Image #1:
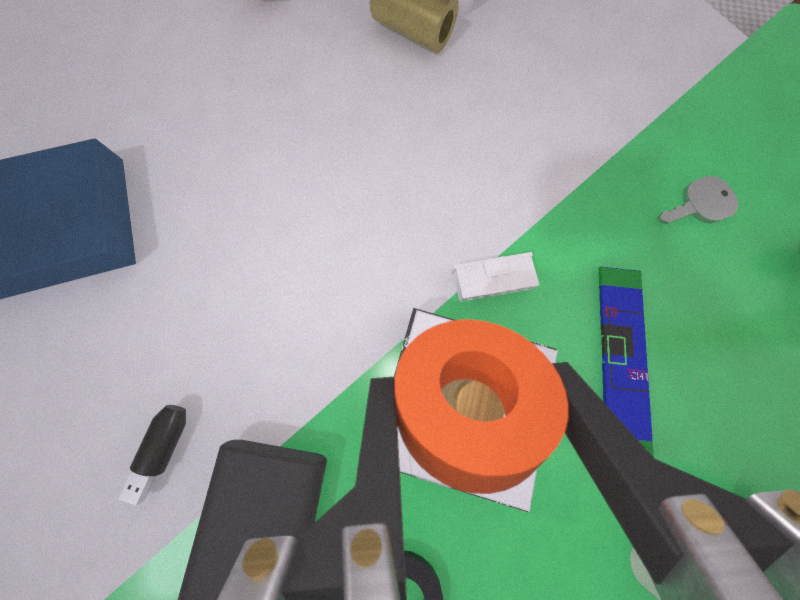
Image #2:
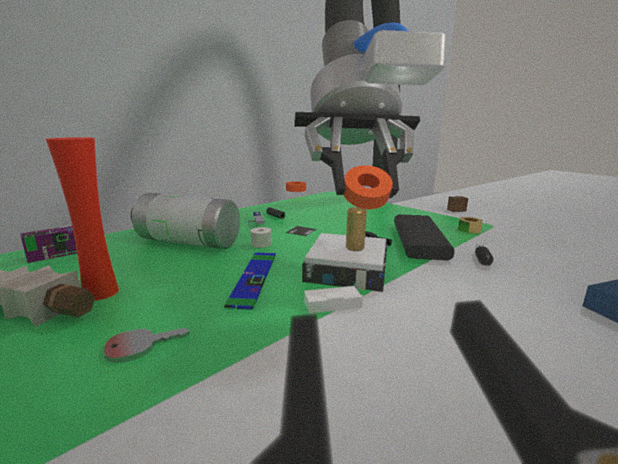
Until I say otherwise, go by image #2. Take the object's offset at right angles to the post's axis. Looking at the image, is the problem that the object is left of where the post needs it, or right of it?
It's right of it.
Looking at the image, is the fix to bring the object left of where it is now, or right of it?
The fix is to bring it left.
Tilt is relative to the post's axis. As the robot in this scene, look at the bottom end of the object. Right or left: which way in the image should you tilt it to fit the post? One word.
right
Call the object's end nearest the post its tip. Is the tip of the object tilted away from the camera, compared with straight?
Yes
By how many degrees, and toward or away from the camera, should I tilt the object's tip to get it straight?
31 degrees, toward the camera.
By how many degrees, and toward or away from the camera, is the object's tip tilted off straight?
31 degrees, away from the camera.
